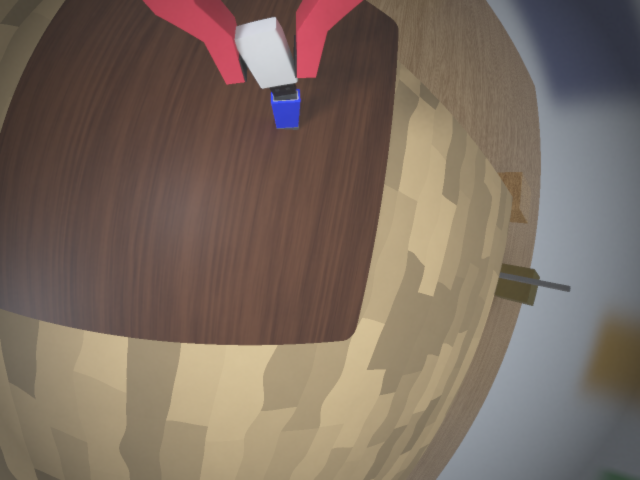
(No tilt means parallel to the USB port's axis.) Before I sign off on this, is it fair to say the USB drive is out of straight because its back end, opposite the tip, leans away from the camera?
Yes
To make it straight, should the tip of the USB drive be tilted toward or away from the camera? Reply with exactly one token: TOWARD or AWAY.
AWAY
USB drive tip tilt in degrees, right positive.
12
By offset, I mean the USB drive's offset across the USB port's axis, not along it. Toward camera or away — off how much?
1 mm away from the camera.
